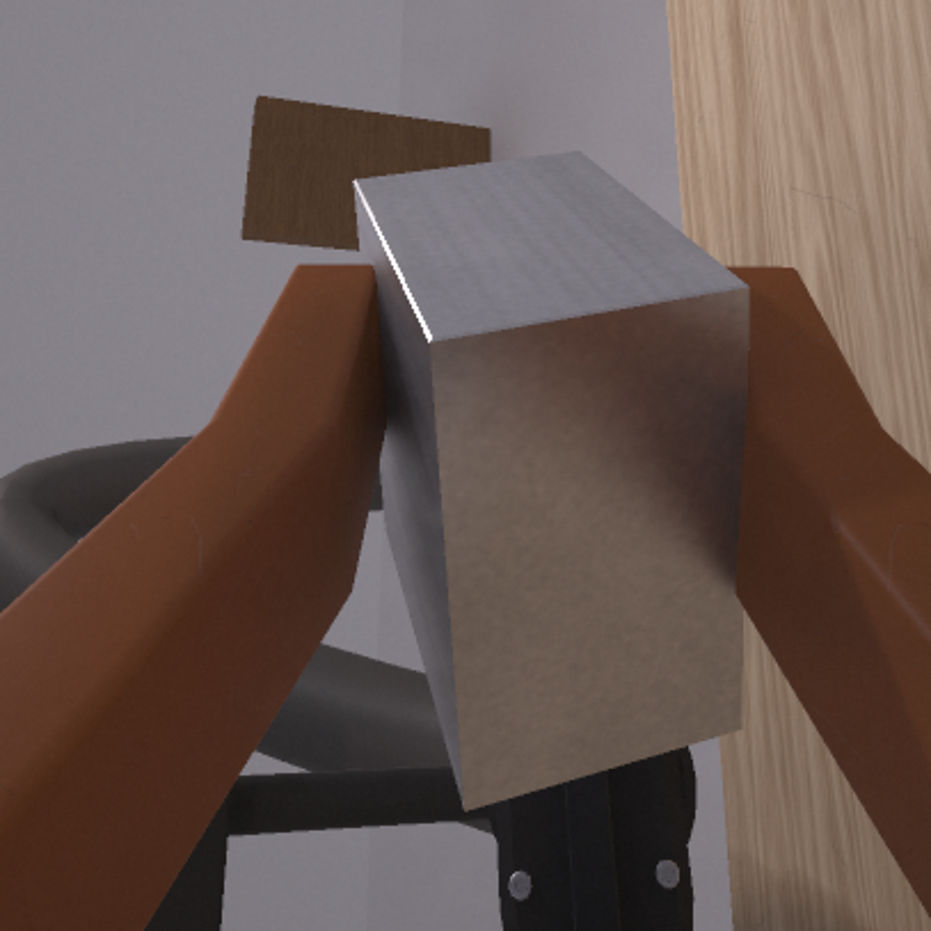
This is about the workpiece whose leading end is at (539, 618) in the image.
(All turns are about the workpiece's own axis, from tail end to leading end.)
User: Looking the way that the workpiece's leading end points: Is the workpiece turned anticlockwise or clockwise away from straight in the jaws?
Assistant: anticlockwise
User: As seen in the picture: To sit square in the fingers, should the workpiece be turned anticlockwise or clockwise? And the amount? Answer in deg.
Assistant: clockwise, 18 degrees
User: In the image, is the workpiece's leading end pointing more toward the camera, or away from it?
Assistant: away
